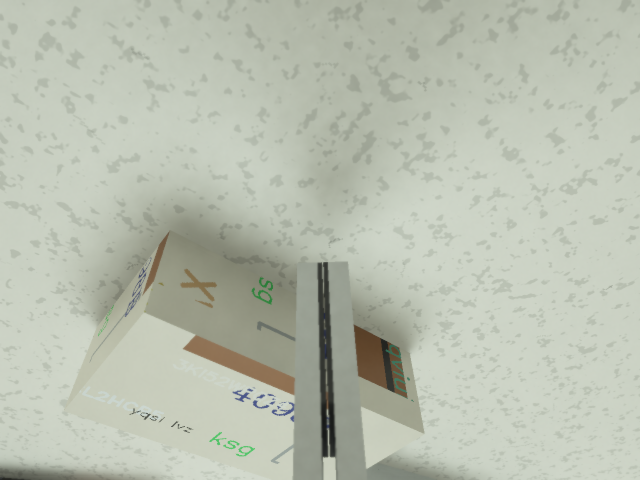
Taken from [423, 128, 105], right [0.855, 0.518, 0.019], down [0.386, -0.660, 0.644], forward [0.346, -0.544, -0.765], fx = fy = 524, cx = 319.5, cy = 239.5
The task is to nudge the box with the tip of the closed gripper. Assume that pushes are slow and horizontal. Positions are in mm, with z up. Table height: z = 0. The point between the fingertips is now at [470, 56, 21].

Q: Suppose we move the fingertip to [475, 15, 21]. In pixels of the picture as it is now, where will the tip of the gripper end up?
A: [261, 386]

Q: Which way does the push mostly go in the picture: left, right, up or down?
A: down

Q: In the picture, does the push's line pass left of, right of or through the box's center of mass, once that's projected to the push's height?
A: Through it

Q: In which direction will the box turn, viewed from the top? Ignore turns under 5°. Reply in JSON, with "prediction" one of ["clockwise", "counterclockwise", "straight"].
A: {"prediction": "straight"}

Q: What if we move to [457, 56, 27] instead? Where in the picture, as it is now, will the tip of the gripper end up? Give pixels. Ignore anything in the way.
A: [270, 291]
